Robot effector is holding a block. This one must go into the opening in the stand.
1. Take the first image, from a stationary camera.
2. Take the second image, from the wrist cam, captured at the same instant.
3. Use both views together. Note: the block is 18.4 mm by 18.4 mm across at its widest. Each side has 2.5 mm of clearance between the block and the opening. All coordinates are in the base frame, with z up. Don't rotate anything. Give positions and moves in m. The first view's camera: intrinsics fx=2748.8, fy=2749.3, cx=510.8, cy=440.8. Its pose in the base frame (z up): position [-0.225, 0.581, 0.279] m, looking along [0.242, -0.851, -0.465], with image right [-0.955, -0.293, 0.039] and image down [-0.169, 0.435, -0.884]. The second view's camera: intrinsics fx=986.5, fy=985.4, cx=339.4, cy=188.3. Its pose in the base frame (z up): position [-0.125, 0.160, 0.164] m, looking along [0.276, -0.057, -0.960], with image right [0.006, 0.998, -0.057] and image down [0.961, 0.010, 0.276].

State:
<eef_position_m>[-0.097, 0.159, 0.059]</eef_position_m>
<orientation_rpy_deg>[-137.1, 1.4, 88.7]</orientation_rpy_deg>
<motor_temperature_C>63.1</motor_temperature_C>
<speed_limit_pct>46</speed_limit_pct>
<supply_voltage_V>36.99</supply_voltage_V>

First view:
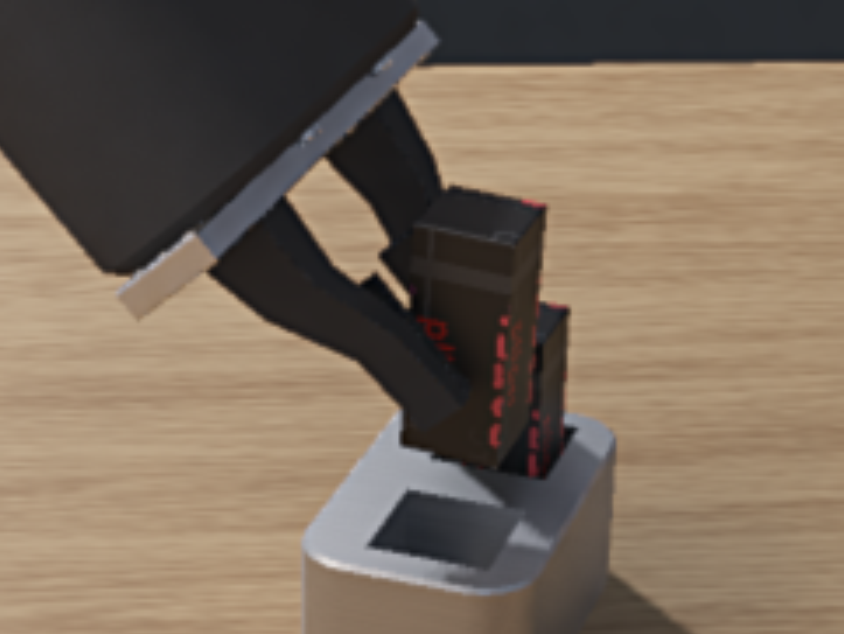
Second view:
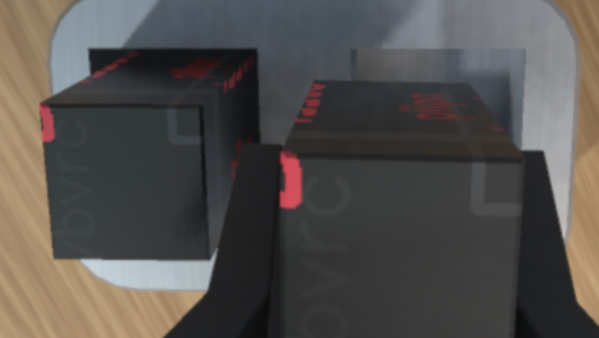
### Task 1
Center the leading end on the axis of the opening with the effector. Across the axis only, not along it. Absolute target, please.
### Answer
[-0.096, 0.165, 0.059]
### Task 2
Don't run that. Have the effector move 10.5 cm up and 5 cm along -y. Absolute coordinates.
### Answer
[-0.097, 0.109, 0.164]
